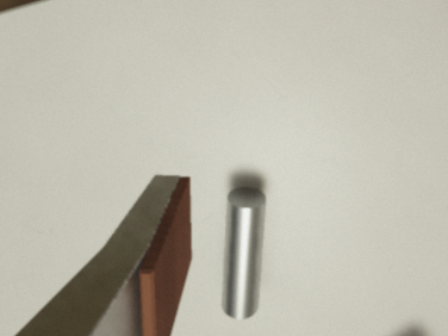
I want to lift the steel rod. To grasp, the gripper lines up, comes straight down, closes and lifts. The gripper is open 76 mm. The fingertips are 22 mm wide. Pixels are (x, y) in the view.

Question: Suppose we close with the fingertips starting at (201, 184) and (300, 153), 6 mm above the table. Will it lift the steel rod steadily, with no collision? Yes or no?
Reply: No
